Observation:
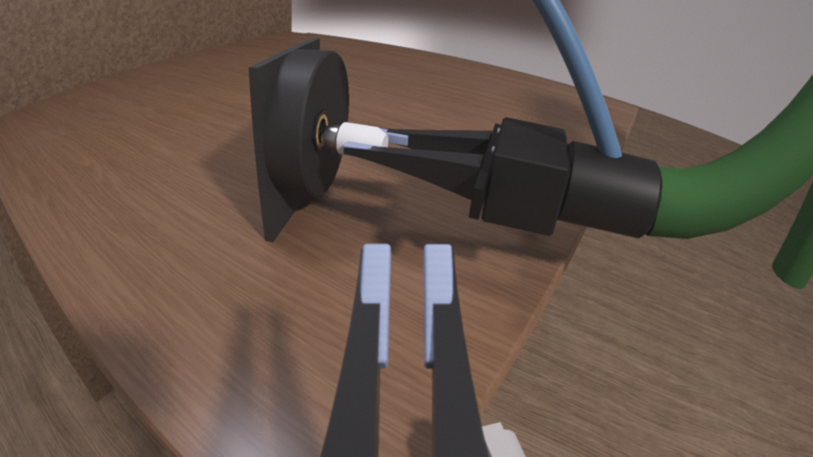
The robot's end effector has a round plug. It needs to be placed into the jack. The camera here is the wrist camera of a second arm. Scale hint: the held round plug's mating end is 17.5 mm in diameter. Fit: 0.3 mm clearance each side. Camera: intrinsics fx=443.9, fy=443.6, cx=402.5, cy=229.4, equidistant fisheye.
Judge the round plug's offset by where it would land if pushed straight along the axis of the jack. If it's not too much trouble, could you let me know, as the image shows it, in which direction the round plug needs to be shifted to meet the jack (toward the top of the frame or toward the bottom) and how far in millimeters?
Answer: Toward the top of the frame, 3.1 mm
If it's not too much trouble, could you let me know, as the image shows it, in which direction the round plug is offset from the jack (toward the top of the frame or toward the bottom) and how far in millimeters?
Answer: Toward the bottom of the frame, 3.1 mm
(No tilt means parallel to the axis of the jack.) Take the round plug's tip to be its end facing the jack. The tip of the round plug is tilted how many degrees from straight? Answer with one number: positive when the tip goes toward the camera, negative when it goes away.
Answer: -6°
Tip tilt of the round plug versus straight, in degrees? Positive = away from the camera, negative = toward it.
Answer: +6°
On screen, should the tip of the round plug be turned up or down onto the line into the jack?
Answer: down
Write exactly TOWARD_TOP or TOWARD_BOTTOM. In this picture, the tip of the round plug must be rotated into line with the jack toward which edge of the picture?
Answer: TOWARD_BOTTOM
